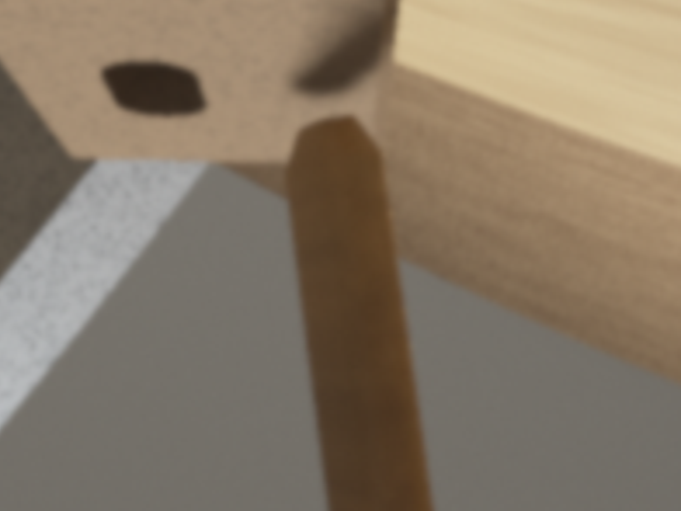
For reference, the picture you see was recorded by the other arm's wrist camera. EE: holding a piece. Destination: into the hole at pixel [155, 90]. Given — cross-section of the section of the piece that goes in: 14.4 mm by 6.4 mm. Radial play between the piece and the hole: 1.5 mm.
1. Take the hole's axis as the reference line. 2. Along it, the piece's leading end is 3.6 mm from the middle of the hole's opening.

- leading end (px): (326, 123)
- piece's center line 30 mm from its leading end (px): (367, 427)
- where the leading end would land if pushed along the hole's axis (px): (326, 89)
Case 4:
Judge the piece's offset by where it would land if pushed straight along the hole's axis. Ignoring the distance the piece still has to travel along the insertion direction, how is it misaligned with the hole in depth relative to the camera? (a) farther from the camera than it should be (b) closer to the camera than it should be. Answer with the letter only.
b
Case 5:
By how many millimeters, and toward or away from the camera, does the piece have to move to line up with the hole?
1.6 mm away from the camera.
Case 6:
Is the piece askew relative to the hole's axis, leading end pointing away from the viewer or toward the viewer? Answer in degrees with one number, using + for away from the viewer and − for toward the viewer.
-8
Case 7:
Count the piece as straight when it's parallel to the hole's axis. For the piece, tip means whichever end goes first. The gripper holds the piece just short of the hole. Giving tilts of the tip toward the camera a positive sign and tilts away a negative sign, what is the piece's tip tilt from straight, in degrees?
+8°
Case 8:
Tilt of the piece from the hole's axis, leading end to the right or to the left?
left
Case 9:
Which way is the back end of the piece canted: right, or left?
It's canted right.
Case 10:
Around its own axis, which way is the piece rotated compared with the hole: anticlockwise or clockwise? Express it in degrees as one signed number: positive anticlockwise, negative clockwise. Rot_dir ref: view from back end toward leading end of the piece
-22
